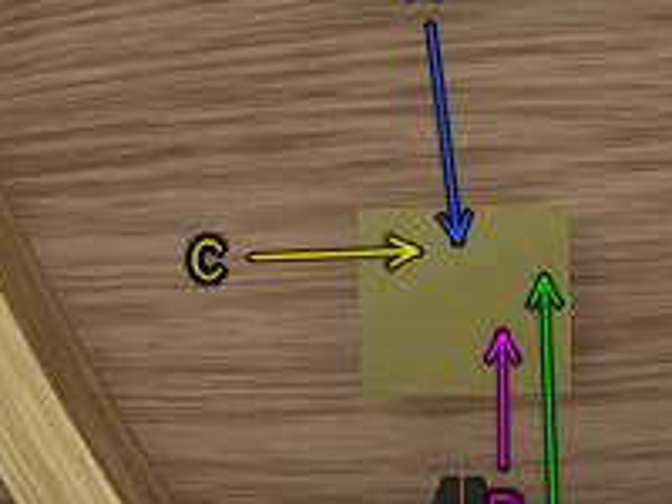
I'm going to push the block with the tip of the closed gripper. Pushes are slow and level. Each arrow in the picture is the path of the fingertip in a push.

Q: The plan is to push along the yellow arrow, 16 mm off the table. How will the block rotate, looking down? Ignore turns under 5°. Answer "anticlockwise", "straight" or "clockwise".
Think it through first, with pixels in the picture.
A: The push goes from (252, 257) to (416, 251).
In the picture, it goes mostly right.
The center of mass is at (465, 296).
The push's line passes above the center of mass.
Pushing right, above the center of mass, turns it clockwise.
Answer: clockwise
